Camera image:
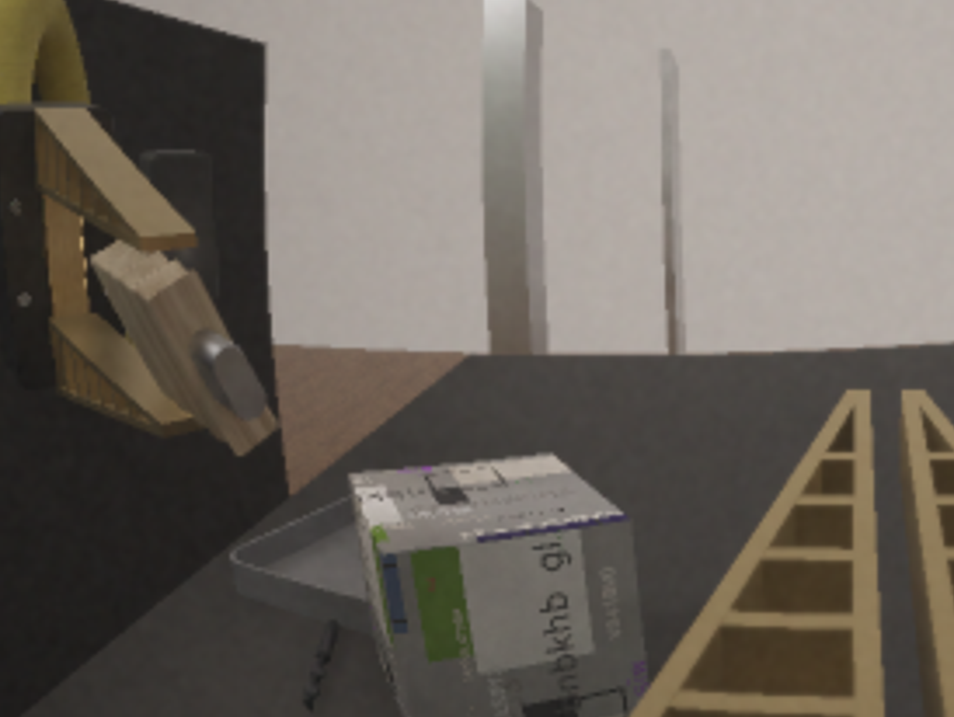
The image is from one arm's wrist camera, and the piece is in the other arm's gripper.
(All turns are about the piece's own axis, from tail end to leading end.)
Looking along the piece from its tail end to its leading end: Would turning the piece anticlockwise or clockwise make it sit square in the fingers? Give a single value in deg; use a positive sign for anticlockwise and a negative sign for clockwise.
24
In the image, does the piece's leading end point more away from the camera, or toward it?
Toward
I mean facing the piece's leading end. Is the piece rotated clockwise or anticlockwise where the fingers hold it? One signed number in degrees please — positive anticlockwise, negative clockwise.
24
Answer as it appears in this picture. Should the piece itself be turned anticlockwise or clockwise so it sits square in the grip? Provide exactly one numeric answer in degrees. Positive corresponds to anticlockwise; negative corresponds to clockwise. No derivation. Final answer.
-24
